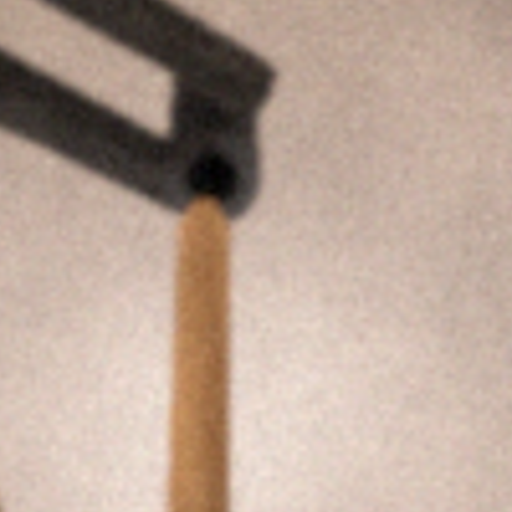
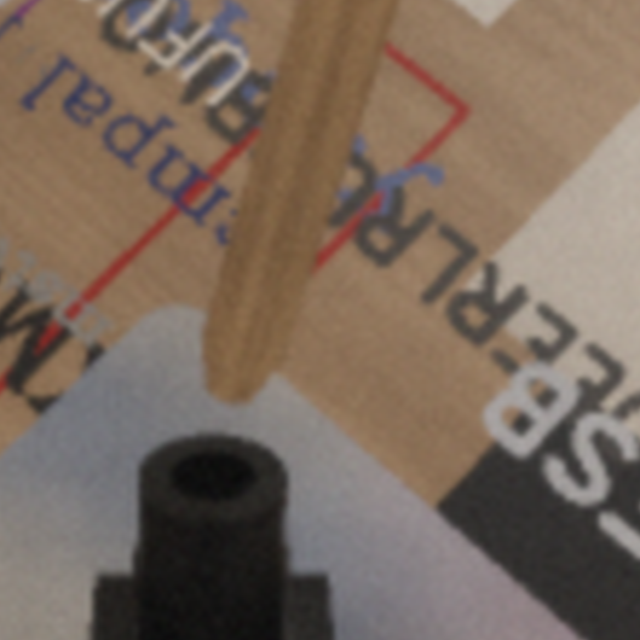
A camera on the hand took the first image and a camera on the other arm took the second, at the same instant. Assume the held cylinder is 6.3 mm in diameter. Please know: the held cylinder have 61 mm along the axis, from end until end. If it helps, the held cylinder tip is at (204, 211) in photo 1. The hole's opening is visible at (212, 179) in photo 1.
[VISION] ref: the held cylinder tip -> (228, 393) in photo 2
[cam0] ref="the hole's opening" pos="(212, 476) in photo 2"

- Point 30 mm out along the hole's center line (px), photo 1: (210, 290)
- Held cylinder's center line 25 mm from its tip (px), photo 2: (334, 47)
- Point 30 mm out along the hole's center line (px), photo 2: (213, 83)
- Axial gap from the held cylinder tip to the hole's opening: 7.6 mm
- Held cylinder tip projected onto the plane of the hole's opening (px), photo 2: (227, 479)
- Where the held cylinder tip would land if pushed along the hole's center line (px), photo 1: (205, 186)

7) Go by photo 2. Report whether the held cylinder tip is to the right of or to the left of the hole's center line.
Right

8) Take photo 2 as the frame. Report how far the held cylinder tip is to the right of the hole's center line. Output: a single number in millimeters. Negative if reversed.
1.1

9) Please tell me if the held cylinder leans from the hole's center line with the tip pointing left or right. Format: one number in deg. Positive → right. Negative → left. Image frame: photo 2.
-15

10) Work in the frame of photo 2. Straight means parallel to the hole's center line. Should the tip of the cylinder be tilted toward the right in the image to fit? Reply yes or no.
yes

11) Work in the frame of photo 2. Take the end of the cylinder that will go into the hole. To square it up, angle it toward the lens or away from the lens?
Away from the lens
